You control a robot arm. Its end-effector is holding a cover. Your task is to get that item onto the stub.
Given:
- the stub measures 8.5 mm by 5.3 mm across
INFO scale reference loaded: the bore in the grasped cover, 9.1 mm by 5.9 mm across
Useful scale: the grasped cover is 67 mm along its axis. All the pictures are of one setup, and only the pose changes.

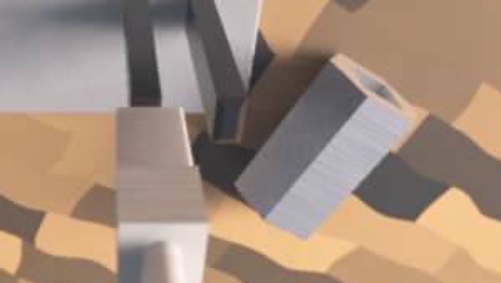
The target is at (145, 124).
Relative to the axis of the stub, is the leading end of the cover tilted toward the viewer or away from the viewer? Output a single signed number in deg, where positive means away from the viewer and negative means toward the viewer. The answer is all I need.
0
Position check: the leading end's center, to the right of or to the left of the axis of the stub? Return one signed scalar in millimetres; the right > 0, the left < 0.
0.0
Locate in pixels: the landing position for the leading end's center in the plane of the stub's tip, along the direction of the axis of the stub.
(145, 124)

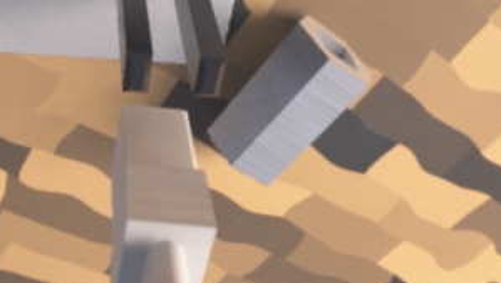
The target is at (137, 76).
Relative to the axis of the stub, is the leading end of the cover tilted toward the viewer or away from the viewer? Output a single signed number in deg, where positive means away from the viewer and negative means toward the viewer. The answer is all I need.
5
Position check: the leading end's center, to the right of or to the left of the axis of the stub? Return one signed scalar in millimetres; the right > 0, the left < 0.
0.5
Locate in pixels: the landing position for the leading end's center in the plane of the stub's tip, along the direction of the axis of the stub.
(138, 58)

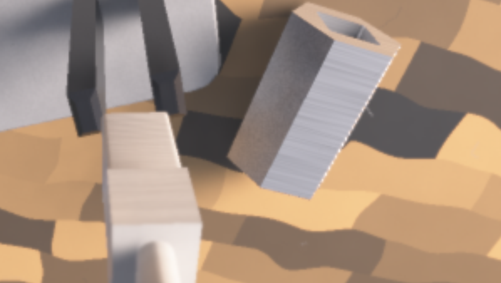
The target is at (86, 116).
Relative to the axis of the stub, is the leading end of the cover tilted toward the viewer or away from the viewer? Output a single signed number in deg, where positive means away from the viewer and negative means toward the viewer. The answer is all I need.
1
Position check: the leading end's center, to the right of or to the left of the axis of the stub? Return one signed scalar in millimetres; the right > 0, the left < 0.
7.7
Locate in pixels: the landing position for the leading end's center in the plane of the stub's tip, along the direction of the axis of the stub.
(131, 123)

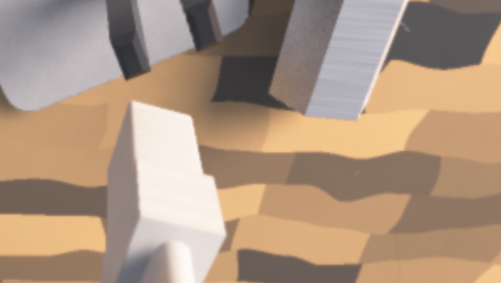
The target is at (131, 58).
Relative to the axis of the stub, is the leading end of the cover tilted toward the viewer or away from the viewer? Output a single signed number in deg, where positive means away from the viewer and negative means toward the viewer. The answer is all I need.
0
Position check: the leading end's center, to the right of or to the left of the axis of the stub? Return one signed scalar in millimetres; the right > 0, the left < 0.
0.6
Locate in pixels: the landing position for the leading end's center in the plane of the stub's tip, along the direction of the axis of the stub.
(137, 79)

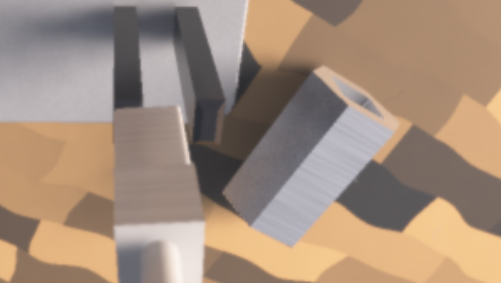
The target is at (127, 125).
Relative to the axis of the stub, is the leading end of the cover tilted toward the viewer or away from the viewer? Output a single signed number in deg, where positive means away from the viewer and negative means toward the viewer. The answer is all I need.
-2
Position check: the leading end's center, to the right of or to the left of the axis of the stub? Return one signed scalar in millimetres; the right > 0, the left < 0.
3.2
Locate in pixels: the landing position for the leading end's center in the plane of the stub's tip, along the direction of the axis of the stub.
(145, 115)

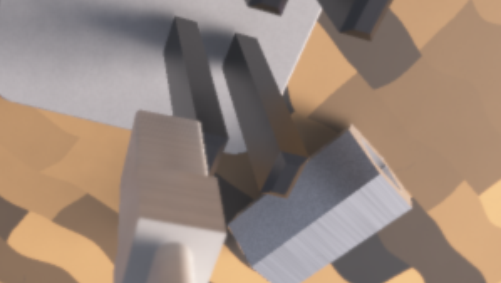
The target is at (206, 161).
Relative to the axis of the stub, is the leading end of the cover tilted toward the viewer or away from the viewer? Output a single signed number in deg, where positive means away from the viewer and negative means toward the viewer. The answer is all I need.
2
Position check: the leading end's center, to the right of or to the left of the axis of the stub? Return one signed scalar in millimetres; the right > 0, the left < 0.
-7.4
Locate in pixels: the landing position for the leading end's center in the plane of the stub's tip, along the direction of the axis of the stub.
(158, 150)

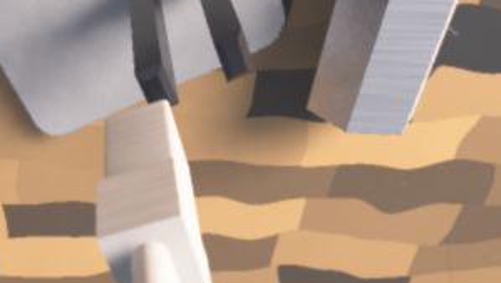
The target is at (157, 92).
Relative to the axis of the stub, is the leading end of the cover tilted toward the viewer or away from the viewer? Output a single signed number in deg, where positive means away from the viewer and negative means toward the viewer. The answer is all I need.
0
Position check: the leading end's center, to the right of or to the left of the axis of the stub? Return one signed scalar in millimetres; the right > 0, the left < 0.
-2.7
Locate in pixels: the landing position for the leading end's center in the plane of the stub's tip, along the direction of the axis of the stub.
(143, 101)

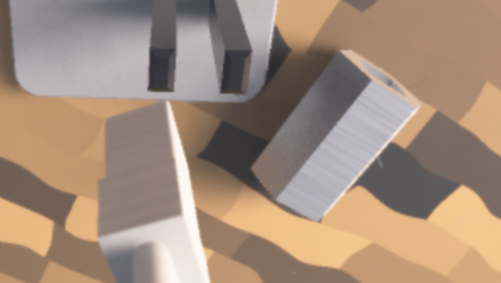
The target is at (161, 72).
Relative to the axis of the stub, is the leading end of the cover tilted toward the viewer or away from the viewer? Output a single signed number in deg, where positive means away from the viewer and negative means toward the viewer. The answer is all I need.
-5
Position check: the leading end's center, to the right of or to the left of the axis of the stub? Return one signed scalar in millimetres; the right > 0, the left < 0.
-1.9
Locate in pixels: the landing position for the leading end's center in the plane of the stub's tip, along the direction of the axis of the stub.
(151, 84)
